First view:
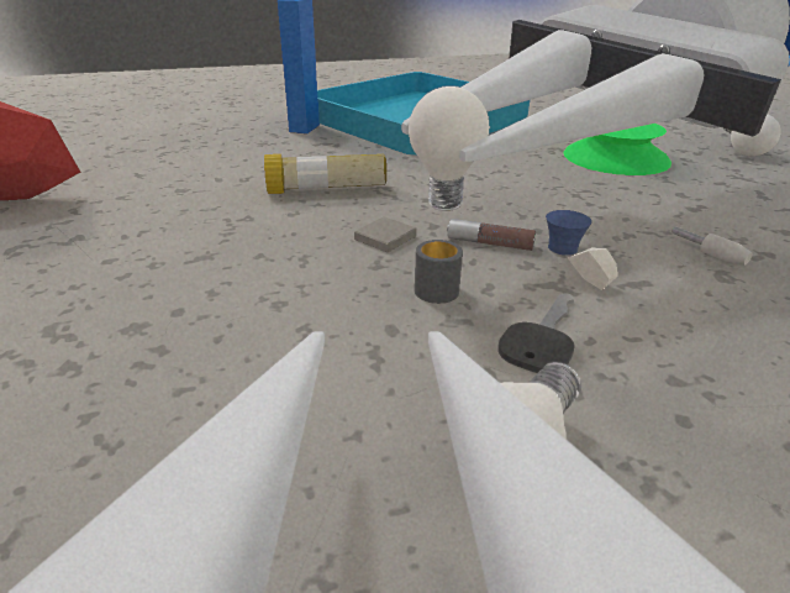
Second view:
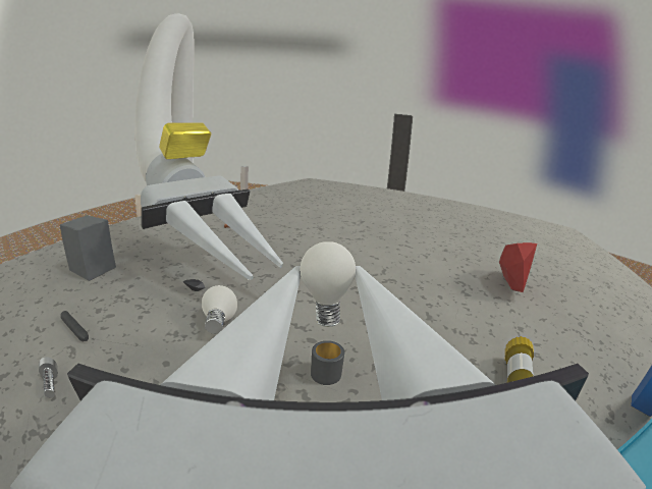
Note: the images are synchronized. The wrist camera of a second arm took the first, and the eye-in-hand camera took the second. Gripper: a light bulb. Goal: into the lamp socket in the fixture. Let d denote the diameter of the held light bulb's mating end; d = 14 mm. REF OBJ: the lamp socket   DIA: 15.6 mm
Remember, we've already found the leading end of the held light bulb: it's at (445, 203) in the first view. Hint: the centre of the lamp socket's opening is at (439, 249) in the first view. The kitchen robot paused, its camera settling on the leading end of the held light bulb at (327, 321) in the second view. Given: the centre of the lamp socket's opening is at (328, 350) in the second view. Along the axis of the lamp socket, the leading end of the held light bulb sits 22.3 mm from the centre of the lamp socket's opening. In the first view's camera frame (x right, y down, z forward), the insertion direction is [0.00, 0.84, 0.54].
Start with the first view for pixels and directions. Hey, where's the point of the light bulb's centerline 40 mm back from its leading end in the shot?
(449, 106)
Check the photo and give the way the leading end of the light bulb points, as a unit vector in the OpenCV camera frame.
[0.04, 0.77, 0.64]
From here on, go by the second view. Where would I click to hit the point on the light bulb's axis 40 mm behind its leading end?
(327, 254)
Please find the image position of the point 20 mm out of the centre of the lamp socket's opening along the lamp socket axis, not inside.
(330, 324)
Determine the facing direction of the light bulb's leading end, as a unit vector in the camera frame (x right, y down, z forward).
[0.00, 0.97, 0.25]
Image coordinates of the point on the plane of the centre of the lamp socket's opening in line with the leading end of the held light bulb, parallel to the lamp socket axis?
(325, 350)
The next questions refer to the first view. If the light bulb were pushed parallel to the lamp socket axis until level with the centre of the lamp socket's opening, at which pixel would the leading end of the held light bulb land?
(442, 251)
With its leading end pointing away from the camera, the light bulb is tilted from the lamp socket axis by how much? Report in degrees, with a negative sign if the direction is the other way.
7.1
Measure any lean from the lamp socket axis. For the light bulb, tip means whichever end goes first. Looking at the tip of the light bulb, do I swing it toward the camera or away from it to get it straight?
Toward
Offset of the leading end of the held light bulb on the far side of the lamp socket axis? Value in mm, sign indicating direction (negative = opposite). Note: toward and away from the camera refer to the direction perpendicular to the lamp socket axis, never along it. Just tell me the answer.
-1.3
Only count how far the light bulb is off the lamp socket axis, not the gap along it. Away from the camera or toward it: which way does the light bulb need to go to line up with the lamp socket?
away
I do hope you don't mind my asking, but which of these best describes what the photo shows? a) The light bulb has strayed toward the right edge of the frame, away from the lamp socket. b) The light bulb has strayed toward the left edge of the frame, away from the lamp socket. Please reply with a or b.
a
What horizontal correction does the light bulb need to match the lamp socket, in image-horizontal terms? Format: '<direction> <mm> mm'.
left 1.3 mm
